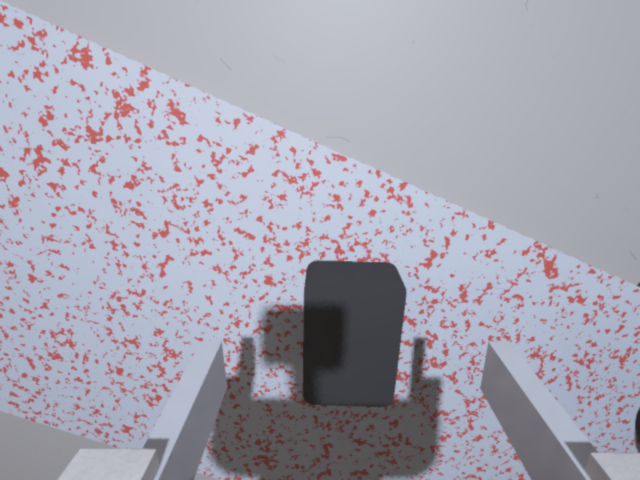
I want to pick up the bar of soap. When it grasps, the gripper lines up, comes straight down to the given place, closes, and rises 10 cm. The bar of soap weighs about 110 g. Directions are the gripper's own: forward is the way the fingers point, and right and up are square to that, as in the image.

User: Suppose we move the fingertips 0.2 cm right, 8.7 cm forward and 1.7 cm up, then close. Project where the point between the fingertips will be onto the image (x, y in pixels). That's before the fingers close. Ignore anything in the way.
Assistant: (346, 240)

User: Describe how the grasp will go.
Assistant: The fingers miss it, and close on air.

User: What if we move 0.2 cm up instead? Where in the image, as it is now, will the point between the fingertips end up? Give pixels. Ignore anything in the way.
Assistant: (353, 356)

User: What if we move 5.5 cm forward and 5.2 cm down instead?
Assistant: (344, 374)

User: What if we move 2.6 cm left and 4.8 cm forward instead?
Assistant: (293, 298)

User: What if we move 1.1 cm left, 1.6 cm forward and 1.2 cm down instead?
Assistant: (323, 359)

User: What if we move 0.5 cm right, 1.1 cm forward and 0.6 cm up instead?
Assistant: (363, 332)

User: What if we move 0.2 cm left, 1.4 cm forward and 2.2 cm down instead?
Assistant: (343, 381)

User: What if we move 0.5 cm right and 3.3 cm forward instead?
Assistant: (358, 314)

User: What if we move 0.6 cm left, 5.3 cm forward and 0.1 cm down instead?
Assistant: (334, 296)
